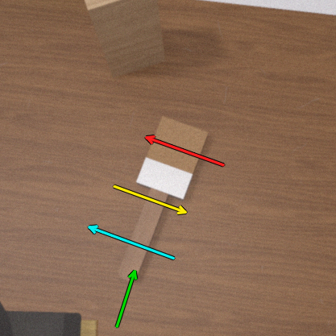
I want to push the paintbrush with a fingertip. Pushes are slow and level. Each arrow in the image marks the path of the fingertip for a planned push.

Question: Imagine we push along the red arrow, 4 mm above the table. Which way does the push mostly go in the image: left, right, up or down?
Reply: left

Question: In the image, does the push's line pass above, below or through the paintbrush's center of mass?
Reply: Above it

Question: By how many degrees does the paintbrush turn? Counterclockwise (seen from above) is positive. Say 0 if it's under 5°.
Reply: 39
